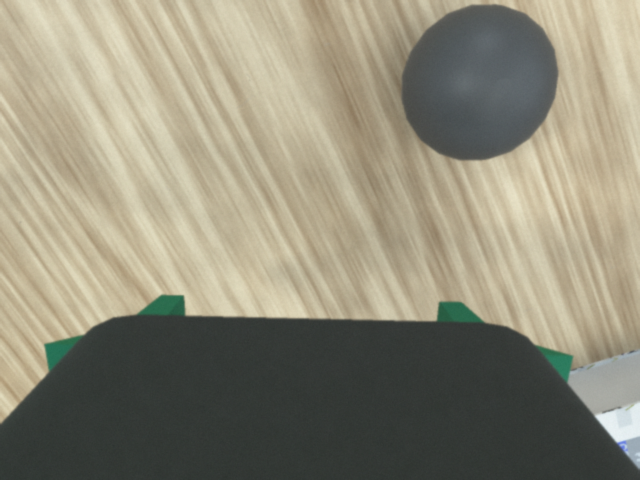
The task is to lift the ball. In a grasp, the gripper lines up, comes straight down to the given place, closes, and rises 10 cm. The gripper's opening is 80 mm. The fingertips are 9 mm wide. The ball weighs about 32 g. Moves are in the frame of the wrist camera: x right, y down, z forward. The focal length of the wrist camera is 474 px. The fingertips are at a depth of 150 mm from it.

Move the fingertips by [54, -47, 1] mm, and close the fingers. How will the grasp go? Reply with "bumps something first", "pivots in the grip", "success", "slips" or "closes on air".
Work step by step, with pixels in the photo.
Open fingertips: [355, 158] and [605, 165]
Their height above the table: 31 mm
Way in: clear.
The fingers overlap it by 7 mm from their tips.
They meet a corner or a slope.
That's too steep for friction to hold.
Answer: slips

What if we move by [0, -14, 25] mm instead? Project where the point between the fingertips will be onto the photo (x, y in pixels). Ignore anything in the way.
[312, 263]
